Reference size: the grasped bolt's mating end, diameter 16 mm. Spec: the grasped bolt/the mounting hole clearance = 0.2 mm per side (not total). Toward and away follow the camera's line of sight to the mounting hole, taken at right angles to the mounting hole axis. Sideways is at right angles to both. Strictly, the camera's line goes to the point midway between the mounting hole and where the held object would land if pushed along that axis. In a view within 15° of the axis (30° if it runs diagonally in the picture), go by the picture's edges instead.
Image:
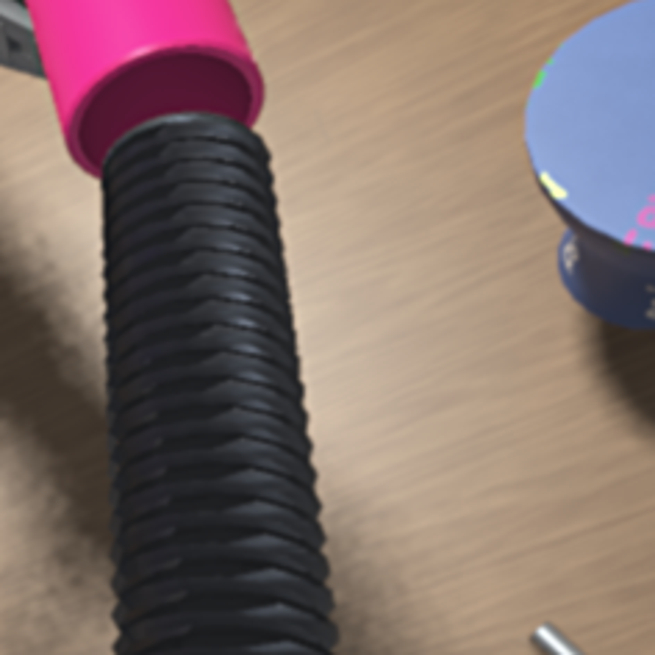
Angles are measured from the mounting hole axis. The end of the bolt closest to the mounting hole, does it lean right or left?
It leans right.
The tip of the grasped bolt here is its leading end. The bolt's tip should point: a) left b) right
a
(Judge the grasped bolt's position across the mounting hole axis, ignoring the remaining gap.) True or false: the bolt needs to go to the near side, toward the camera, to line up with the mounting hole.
True
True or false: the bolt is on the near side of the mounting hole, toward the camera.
False
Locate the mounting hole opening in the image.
(164, 120)
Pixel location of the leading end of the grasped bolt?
(183, 167)
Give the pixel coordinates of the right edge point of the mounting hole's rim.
(250, 88)
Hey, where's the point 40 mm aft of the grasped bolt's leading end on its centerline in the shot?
(215, 547)
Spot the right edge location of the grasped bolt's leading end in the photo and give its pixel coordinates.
(262, 149)
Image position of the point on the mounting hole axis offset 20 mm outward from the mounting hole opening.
(220, 280)
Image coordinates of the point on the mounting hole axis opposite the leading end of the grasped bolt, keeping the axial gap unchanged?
(172, 143)
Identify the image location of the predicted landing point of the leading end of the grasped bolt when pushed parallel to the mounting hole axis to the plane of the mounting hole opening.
(175, 144)
